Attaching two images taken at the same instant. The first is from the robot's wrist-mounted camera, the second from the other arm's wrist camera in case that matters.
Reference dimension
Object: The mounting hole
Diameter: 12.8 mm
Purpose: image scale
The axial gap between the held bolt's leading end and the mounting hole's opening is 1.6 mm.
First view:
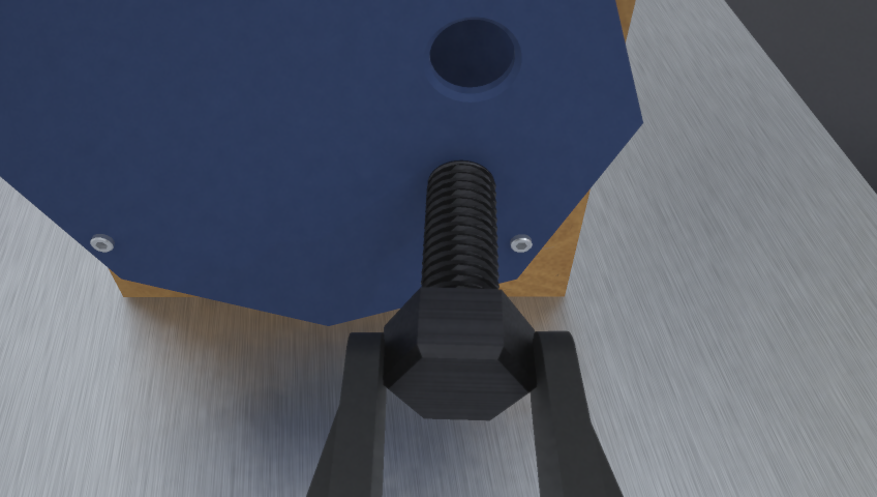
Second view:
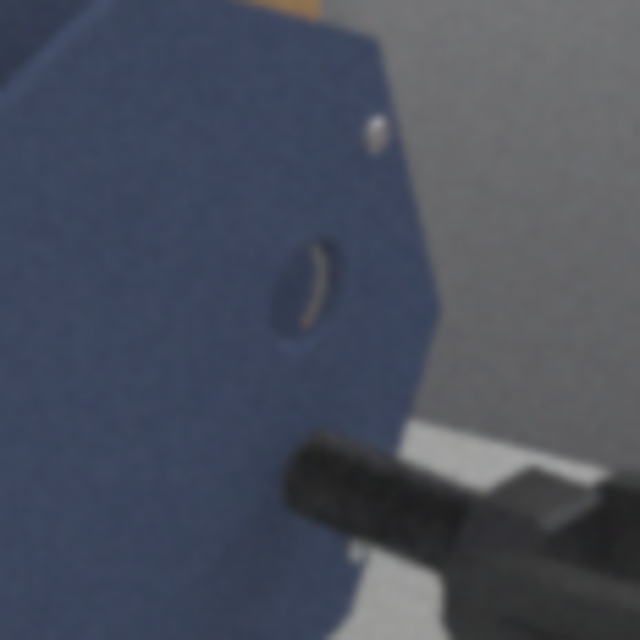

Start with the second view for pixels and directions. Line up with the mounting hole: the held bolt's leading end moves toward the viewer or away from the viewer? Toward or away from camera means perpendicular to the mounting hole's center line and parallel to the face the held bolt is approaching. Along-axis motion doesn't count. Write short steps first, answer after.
The second view: tip at [309, 471], mounting hole at [309, 296]
The first view: tip at [461, 184], mounting hole at [472, 61]
Let g be the gap along the axis, d the offset away from the second view's camera, and s the offset downward in the second view
s ≈ 20.4 mm
In the second view it looks 7.2 mm out along the axis: 0.82 g + 0.58 d - 0.03 s = 7.2
In the first view it looks -3.4 mm across the axis (right is positive): 0.8 d - 0.6 s = -3.4
Solving: g = 1.7 mm, d = 11.0 mm
Final answer: toward
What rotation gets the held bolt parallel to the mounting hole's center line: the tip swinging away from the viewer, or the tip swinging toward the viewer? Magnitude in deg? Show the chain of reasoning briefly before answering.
Tip at [309, 471]
20 mm back along its center line: [433, 522]
If it were straight, that would be at [437, 518]
The difference has a component of 2.4 px toward the viewer
At about 4.18 px/mm, that's 2.4 / 4.18 = 0.6 mm
Its tail end leans asin(0.6 / 20) = 2° that way, so its tip points away from the viewer
Final answer: 2° toward
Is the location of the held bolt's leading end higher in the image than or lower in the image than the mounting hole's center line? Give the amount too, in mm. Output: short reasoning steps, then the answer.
Tip at [309, 471], mounting hole at [309, 296]
Gap along the axis ≈ 1.6 mm
Pushed straight in, it lands at [299, 467]
Its miss has a component of 165.4 px toward the bottom of the picture
Scale that way ≈ 8.12 px/mm
Offset = 165.4 / 8.12 = 20.4 mm
Final answer: 20.4 mm lower
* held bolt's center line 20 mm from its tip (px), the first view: [459, 275]
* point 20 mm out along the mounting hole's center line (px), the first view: [478, 151]
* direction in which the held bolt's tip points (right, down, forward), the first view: [0.03, -0.76, 0.65]
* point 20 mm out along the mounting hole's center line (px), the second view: [443, 337]
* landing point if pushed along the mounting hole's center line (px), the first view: [460, 177]
